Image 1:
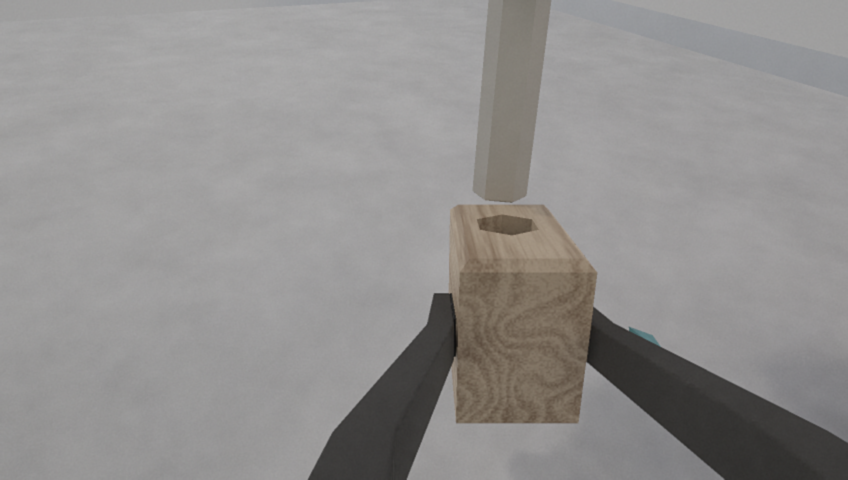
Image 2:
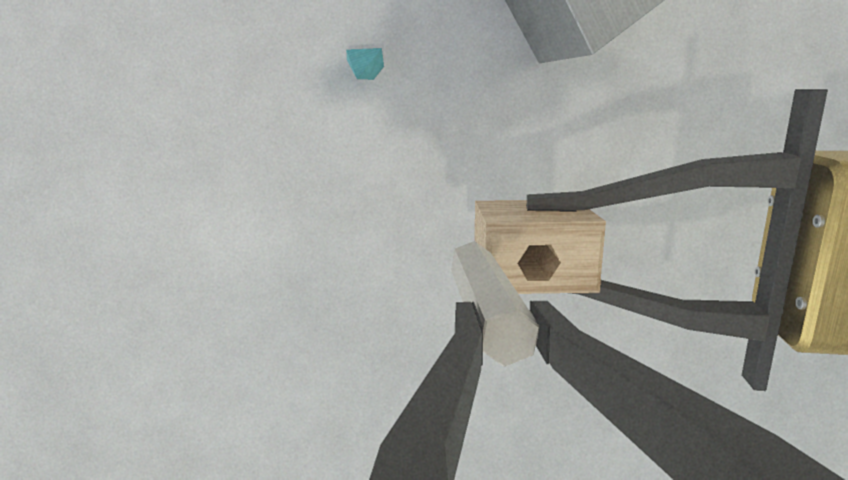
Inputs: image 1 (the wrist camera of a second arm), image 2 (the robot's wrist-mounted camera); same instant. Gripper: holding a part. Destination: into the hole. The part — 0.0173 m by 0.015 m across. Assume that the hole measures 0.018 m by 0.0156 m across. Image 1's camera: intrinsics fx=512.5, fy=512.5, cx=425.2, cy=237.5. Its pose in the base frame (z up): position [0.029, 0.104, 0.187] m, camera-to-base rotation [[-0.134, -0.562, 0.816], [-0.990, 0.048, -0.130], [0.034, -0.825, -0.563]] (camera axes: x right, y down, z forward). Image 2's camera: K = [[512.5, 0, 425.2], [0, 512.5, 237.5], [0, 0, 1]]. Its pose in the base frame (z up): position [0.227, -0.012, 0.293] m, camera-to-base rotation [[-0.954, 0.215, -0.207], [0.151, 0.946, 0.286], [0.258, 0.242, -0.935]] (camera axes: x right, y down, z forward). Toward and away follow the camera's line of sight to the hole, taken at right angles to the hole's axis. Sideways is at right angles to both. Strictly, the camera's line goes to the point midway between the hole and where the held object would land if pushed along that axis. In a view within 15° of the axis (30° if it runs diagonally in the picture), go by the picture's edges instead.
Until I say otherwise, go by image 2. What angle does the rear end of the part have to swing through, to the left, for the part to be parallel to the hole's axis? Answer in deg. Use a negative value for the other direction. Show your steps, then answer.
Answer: Tip at (470, 260)
50 mm back along its center line: (494, 307)
If it were straight, that would be at (486, 314)
The difference has a component of 9.8 px to the right
At about 3.23 px/mm, that's 9.8 / 3.23 = 3.0 mm
Its rear end leans asin(3.0 / 50) = 3° that way, so its tip points to the left
Final answer: 3

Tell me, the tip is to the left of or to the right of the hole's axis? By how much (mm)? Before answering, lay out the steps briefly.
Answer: Tip at (470, 260), hole at (539, 263)
Gap along the axis ≈ 0.6 mm
Pushed straight in, it lands at (470, 260)
Its miss has a component of 60.3 px to the left
Scale that way ≈ 2.48 px/mm
Offset = 60.3 / 2.48 = 24.3 mm
Final answer: Left, 24.3 mm

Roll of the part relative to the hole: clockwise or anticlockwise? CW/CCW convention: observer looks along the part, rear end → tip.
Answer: Anticlockwise

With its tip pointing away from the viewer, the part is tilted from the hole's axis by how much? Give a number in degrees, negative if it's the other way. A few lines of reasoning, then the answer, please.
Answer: If it were straight, the part would be seen about 20° from end-on
It's seen about 19° from end-on
Its rear end leans 20 - 19 = 1° toward the viewer, so its tip points away from the viewer
Final answer: 1

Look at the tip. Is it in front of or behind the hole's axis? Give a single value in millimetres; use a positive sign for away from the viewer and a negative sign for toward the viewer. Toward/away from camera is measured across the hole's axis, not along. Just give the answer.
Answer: -13.7

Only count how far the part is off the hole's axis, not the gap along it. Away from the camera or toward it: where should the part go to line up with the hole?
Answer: Away from it
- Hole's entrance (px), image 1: (506, 224)
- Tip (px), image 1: (499, 194)
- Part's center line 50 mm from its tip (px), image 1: (516, 27)
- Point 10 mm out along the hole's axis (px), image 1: (508, 188)
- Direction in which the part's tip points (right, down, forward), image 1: [-0.05, 0.92, 0.39]
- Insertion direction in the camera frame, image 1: [0.00, 0.94, 0.34]
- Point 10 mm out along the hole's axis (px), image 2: (545, 271)
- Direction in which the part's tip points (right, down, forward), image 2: [-0.06, -0.24, 0.97]
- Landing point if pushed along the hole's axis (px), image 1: (499, 196)

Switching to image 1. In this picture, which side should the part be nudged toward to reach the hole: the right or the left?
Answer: It should be nudged toward the right.

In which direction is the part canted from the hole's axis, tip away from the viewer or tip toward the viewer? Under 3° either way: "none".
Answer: none

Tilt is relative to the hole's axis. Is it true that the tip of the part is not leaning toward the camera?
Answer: Yes
